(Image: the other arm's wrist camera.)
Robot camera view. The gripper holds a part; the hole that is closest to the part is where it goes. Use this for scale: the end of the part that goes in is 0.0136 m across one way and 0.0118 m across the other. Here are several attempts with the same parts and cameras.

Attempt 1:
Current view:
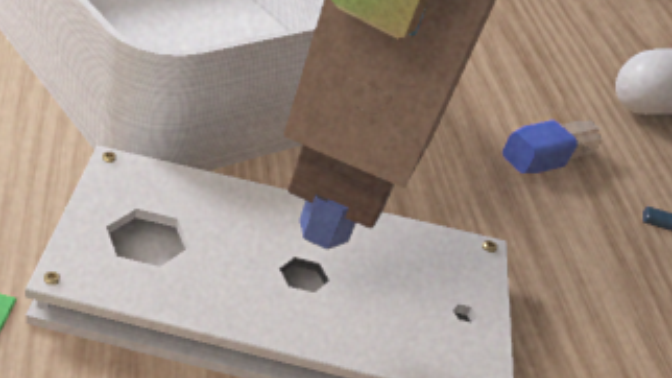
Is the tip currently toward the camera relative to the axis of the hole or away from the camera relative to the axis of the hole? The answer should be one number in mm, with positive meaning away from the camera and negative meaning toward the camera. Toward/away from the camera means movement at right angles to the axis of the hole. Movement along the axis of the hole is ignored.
-10.4
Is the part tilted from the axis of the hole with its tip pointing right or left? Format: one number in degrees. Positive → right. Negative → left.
-2

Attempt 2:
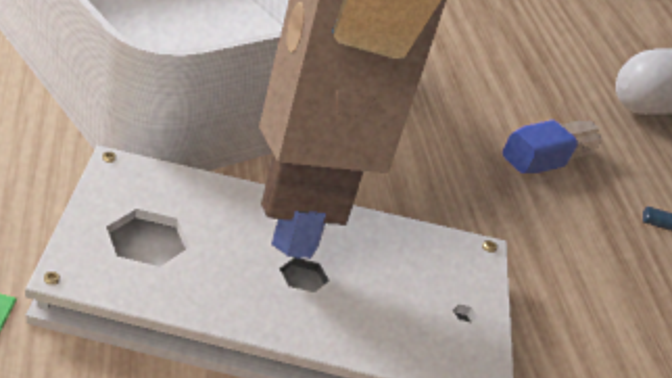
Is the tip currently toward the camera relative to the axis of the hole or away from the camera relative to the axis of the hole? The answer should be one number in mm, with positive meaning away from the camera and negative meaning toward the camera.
+0.2
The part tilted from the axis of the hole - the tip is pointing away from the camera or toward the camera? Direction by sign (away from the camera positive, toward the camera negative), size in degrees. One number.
-14

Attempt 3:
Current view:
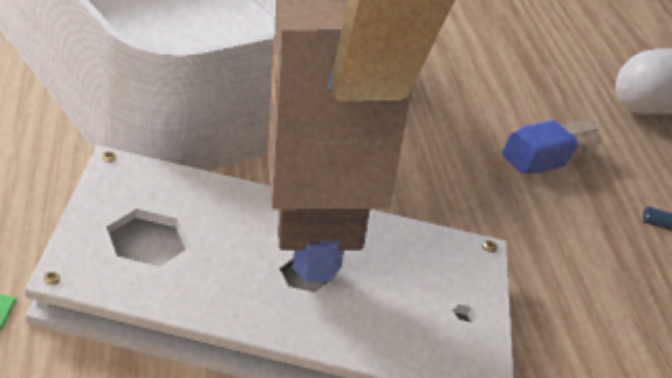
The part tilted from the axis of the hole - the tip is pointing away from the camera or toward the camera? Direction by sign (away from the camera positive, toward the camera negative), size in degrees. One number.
-1
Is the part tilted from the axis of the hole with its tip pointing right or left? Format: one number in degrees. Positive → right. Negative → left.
+9
